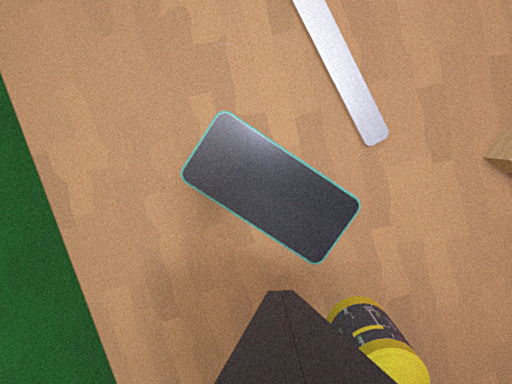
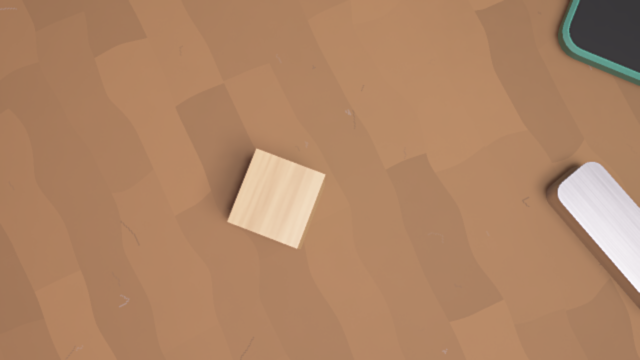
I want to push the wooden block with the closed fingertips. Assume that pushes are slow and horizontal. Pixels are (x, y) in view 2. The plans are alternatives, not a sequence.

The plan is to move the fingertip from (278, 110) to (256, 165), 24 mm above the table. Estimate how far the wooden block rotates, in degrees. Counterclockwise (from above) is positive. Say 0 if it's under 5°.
25

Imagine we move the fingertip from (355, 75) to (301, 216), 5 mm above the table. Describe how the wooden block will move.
It slides, and turns clockwise by about 50° (seen from above).

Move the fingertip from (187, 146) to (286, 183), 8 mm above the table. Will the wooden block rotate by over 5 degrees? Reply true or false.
true

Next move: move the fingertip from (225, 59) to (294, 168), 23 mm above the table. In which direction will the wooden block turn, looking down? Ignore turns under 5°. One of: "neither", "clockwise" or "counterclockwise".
clockwise

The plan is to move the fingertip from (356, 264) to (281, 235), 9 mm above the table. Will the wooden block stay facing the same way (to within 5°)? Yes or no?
No

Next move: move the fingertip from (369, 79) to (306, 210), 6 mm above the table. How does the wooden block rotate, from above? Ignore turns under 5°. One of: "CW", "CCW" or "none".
CW

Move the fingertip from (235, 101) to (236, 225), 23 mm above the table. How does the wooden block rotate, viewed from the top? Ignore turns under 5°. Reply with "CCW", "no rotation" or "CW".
CCW

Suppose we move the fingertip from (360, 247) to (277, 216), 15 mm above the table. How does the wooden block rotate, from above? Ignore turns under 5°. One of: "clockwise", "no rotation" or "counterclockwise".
clockwise
